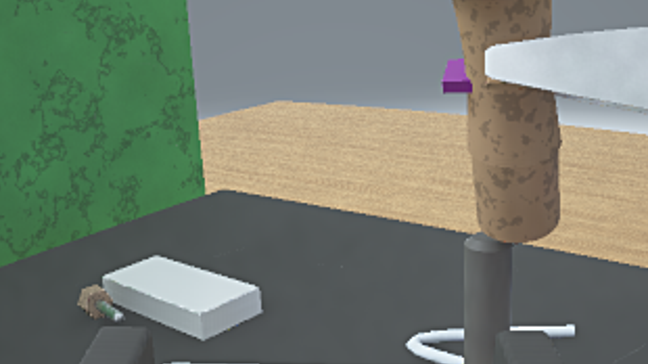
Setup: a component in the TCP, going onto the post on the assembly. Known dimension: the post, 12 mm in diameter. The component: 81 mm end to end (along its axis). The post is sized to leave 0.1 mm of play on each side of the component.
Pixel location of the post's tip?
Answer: (488, 236)
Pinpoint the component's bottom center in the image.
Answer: (518, 218)
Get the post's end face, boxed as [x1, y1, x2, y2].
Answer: [471, 230, 505, 242]
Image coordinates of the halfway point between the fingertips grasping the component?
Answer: (495, 68)
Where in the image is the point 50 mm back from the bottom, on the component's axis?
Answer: (505, 24)
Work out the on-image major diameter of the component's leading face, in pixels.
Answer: 82 px
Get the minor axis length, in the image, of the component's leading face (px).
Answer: 50 px
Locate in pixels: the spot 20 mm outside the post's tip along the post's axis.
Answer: (488, 156)
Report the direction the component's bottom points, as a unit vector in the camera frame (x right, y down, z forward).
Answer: [0.18, 0.77, 0.62]
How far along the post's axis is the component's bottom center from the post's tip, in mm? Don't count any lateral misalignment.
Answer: 5 mm
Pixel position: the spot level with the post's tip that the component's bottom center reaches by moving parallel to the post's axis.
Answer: (518, 238)
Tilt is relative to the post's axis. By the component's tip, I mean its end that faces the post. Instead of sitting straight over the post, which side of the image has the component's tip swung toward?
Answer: Right
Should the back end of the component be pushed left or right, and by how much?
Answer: Right, 3.5°
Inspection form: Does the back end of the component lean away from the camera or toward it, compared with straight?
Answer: The back end leans 19.0° toward the camera.
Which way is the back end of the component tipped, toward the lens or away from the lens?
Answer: Toward the lens
